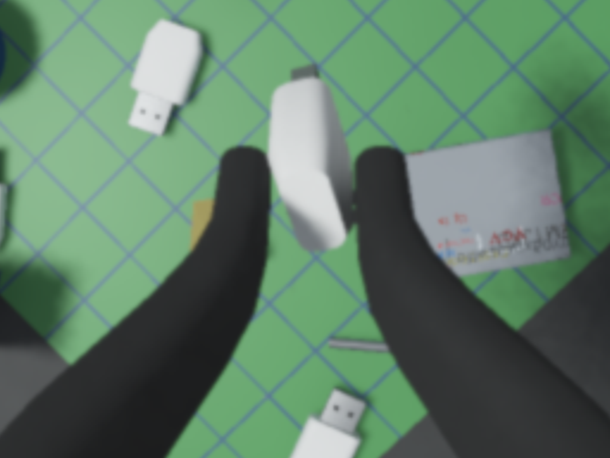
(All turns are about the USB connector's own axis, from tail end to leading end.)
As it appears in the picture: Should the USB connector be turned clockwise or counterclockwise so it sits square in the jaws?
clockwise

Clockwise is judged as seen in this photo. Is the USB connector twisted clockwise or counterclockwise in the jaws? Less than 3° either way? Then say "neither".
counterclockwise

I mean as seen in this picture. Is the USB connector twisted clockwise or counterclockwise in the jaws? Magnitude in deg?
counterclockwise, 16°

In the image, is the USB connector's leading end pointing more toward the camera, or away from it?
away
